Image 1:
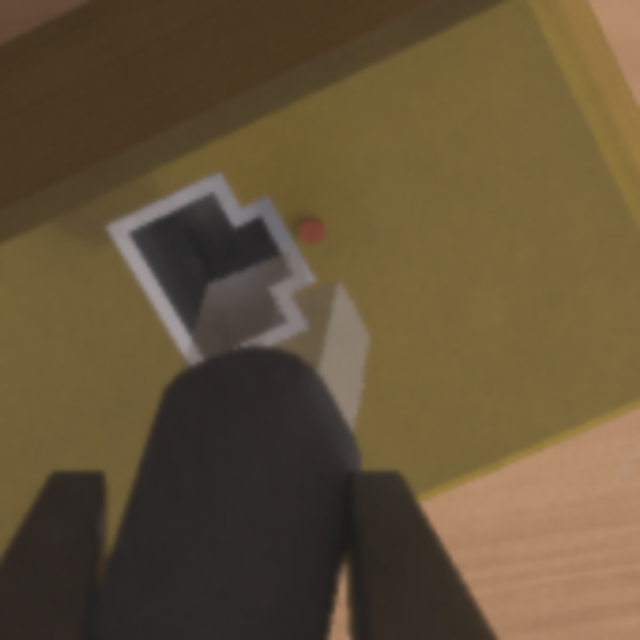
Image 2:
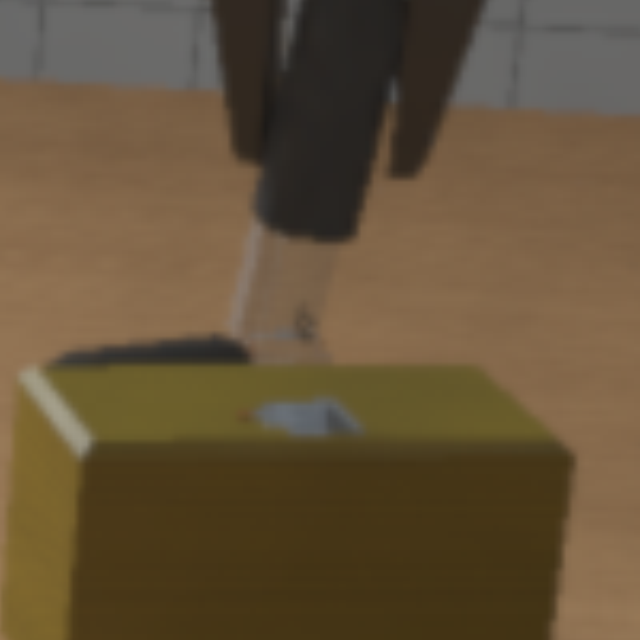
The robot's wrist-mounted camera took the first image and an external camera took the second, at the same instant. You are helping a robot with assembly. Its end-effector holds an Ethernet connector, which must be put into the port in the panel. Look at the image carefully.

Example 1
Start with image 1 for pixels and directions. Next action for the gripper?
Swing the Ethernet connector's tail end 8° right, pivoting on its tip. Move the Ethernet connector 5.6 mm left. Then slide it straight in.
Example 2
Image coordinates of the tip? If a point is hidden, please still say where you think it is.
[286, 333]
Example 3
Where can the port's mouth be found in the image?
[208, 277]
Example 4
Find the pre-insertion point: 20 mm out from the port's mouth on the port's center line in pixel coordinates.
[207, 412]
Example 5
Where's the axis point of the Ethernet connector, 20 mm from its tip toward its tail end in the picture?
[250, 474]
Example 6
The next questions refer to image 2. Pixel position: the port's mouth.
[313, 417]
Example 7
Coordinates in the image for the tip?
[274, 340]
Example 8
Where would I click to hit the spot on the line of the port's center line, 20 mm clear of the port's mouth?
[329, 261]
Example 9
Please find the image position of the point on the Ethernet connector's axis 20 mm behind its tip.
[311, 186]
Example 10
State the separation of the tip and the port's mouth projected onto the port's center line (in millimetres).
9.5
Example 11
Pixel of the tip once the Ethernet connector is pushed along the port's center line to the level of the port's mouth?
[267, 413]
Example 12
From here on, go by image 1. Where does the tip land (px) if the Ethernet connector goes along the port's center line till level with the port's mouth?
[284, 272]
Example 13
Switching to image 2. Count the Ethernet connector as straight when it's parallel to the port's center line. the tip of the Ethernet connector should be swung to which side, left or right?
right
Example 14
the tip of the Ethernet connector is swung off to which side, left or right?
left
